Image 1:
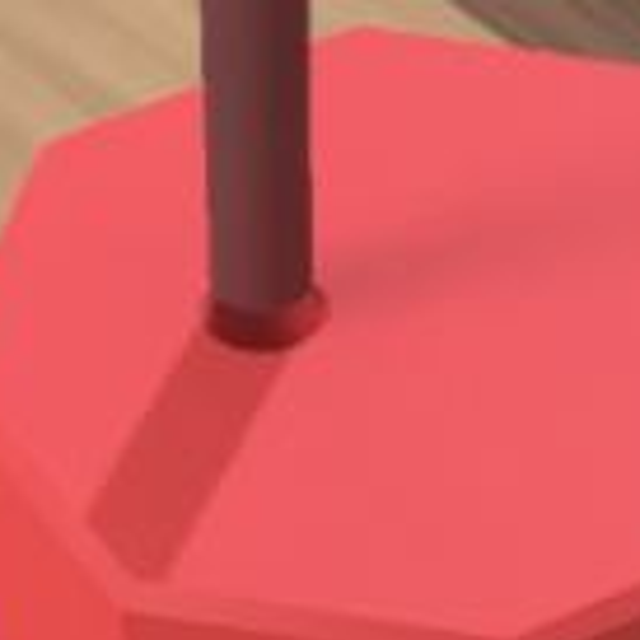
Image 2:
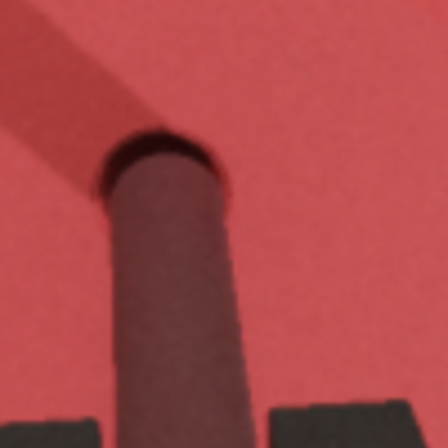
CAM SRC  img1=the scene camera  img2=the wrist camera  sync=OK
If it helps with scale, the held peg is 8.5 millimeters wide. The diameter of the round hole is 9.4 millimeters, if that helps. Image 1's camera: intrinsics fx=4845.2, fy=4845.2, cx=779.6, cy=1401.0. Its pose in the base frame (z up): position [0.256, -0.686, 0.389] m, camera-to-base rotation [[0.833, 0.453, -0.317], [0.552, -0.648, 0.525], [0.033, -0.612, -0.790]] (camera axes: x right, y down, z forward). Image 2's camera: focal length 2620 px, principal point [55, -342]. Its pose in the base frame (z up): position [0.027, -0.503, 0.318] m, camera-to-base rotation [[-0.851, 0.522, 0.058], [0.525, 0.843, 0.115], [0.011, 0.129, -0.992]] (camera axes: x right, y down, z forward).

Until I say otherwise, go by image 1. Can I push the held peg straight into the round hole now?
Yes. It's lined up and straight, so guide it straight in.
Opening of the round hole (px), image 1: [264, 310]
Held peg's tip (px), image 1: [261, 277]
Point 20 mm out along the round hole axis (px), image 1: [251, 111]
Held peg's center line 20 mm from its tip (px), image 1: [256, 77]
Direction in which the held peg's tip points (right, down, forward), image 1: [-0.07, 0.60, 0.79]
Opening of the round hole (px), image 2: [161, 195]
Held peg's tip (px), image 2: [166, 208]
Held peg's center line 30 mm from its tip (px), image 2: [180, 380]
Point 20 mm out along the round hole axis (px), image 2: [176, 292]
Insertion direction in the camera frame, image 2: [-0.01, -0.13, 0.99]
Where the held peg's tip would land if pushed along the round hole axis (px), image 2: [164, 194]
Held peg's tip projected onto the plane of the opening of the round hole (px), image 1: [263, 308]
